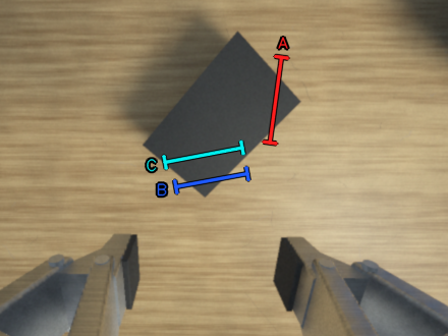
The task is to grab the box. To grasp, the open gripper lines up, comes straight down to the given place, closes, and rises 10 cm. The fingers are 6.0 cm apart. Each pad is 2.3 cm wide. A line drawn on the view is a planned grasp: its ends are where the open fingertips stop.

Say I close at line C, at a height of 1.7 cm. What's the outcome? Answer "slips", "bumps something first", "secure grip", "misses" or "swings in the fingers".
bumps something first
